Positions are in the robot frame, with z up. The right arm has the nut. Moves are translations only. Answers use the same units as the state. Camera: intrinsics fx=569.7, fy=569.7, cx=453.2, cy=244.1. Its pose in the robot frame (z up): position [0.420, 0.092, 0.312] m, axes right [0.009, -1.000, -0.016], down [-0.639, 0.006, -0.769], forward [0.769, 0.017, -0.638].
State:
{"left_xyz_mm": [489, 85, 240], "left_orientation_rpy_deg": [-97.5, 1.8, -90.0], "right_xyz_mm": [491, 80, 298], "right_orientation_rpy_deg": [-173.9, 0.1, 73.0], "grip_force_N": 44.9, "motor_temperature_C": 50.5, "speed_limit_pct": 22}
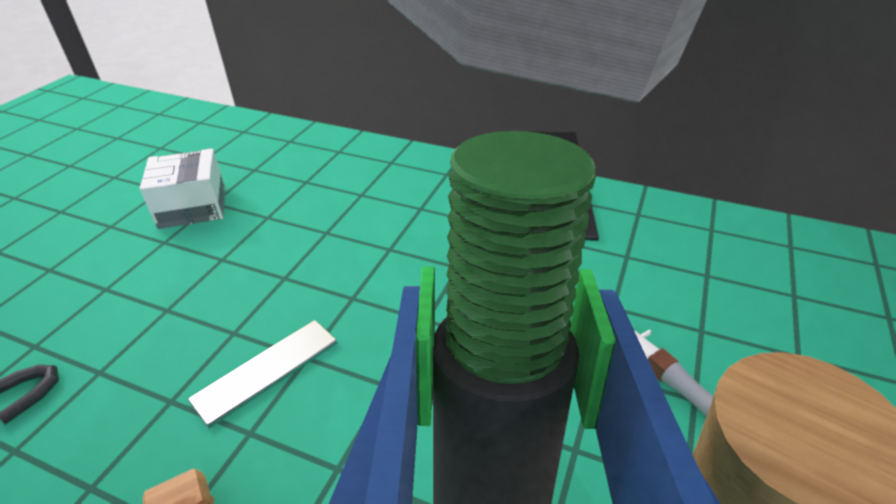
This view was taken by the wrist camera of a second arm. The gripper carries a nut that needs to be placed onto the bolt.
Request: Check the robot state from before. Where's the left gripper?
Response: [489, 85, 240]

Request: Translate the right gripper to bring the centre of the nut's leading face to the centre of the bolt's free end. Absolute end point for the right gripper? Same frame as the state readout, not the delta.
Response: [486, 81, 284]
